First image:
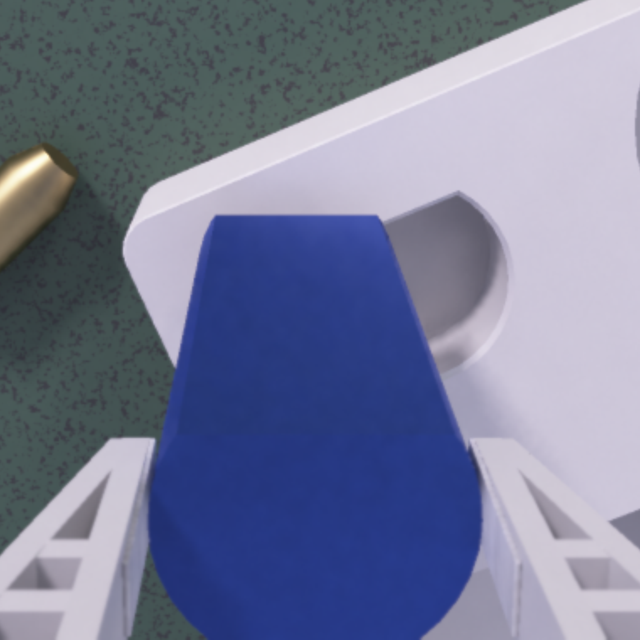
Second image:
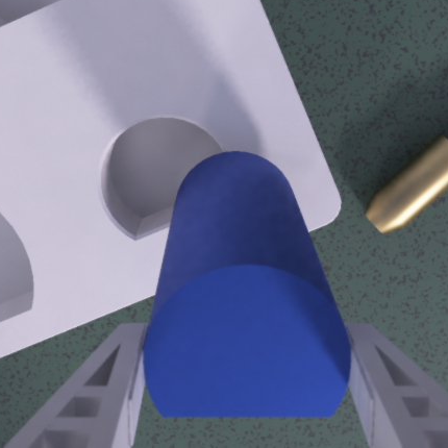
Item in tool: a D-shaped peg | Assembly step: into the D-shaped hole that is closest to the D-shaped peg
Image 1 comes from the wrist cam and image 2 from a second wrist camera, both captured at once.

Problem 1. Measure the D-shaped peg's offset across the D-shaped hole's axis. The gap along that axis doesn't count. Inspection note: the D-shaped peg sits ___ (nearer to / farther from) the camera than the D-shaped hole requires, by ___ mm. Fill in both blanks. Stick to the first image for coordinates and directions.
Nearer to, 10.5 mm

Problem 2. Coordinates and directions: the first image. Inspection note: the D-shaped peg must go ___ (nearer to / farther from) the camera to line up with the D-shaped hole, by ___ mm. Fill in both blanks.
Farther from, 10.5 mm

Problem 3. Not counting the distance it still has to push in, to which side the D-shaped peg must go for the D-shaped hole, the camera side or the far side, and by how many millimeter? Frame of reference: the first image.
To the far side, 10.5 mm.

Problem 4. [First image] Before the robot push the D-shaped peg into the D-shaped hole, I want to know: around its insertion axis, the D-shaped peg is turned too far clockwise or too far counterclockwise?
Too far clockwise

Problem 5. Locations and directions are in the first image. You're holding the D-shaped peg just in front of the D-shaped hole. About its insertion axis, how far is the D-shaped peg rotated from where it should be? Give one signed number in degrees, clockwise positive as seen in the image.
+23°

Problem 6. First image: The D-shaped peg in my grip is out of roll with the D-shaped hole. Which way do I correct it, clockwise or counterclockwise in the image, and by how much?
Counterclockwise, by 23°.

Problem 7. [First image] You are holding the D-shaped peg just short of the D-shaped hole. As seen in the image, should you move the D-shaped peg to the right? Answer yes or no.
Yes

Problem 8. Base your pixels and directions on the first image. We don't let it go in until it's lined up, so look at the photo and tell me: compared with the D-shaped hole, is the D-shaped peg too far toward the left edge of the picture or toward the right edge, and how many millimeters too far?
Toward the left edge, 18.9 mm

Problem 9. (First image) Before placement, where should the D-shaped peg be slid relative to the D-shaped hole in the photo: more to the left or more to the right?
It should be slid more to the right.
